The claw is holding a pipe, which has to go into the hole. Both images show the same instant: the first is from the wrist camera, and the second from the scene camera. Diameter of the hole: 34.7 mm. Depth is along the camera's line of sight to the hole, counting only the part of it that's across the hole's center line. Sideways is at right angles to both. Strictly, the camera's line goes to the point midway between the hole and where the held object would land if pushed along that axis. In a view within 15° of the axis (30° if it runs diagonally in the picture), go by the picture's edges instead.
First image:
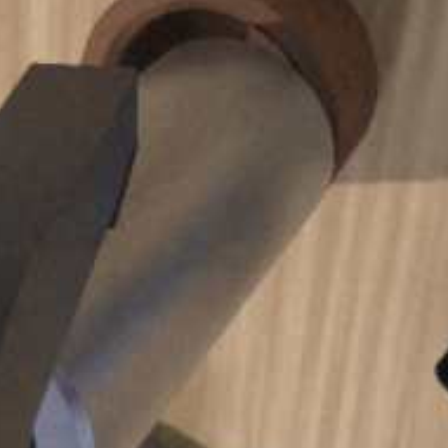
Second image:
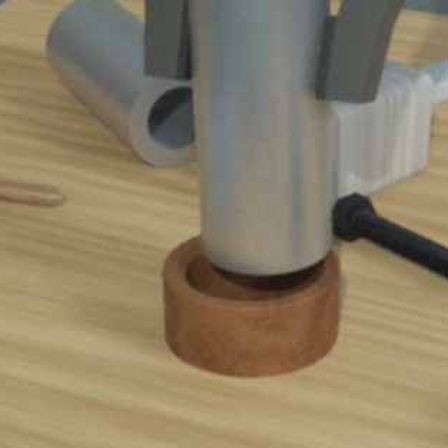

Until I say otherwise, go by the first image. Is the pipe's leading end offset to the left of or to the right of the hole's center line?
Right
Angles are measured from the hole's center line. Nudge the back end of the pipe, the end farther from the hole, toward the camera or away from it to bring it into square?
Away from it
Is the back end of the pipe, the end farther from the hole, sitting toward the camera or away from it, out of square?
Toward the camera
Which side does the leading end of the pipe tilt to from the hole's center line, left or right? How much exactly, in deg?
Right, 1°
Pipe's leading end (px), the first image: [230, 139]
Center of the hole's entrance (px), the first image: [203, 112]
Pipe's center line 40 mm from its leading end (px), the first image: [116, 255]
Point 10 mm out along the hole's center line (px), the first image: [178, 138]
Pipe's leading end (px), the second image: [266, 244]
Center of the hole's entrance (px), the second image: [250, 265]
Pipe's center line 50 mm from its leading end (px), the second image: [261, 64]
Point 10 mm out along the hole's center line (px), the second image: [250, 231]
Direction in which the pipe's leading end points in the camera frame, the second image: [0.10, 0.83, 0.54]
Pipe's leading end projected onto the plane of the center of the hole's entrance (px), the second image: [266, 256]
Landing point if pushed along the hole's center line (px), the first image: [239, 130]
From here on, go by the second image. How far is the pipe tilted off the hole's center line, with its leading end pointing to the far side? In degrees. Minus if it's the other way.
-1
